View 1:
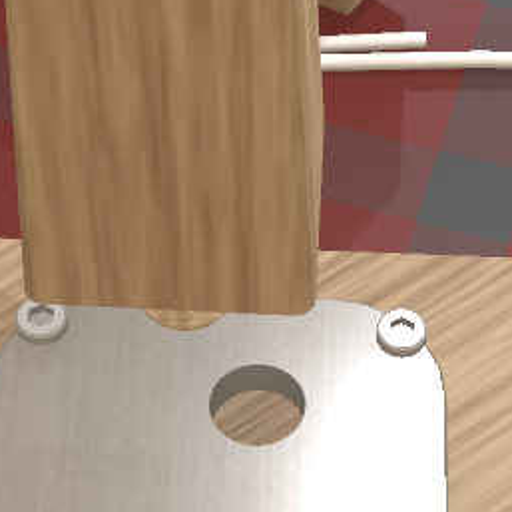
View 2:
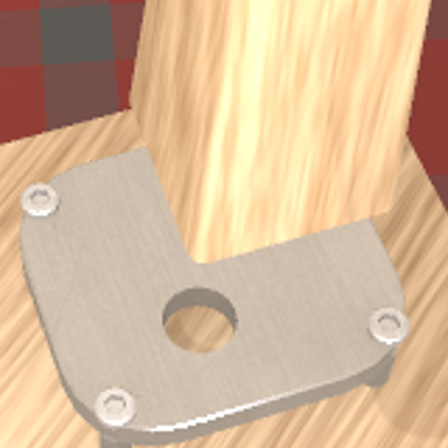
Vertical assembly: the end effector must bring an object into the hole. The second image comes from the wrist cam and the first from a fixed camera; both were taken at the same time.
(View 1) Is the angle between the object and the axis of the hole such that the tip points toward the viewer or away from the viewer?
Toward
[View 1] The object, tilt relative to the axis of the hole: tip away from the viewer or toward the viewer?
Toward
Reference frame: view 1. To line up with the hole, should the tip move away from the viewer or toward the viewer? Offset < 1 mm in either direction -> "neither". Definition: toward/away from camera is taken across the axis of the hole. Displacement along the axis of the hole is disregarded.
Away
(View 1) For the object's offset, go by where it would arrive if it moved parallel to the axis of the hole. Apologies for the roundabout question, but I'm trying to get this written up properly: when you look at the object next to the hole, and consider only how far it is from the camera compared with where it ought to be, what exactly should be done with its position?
Move it farther from the camera
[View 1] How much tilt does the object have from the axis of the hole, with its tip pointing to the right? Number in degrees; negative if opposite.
-1
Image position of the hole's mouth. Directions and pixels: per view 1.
(257, 404)
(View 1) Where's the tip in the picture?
(186, 295)
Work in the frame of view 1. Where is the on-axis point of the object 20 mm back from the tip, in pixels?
(178, 162)
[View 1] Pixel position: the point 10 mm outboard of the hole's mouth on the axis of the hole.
(255, 357)
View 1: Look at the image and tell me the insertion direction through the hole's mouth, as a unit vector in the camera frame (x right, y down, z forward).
[-0.07, 0.51, 0.86]
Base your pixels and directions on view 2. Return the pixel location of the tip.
(249, 205)
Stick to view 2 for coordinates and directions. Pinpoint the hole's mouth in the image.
(199, 319)
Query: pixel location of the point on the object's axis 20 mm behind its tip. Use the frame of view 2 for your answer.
(262, 126)
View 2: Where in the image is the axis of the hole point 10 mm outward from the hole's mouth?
(202, 286)
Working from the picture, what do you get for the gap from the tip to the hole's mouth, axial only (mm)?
25 mm
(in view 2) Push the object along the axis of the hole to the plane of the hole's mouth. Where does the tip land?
(237, 294)
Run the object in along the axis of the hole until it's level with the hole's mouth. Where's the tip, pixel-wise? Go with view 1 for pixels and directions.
(196, 419)
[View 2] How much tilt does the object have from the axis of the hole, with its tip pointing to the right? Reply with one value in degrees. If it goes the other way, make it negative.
-1
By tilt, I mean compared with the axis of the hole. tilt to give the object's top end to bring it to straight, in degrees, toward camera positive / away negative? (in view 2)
-3°
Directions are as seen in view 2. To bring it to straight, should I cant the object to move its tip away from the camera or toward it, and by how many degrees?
Tip toward the camera, 3°
